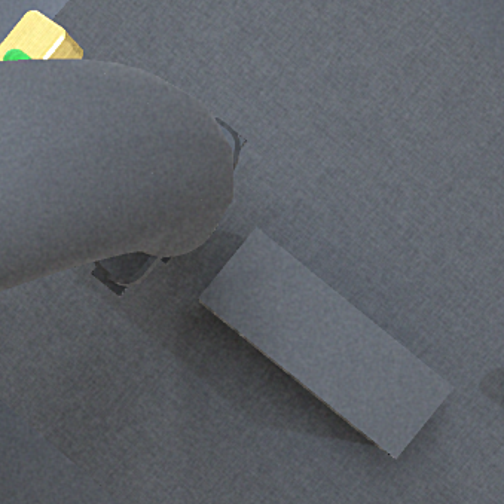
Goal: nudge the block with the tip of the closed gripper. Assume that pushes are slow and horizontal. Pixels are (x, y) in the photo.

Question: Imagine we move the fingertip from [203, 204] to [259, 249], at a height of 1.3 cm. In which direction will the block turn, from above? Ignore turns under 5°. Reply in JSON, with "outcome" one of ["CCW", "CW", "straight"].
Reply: {"outcome": "straight"}
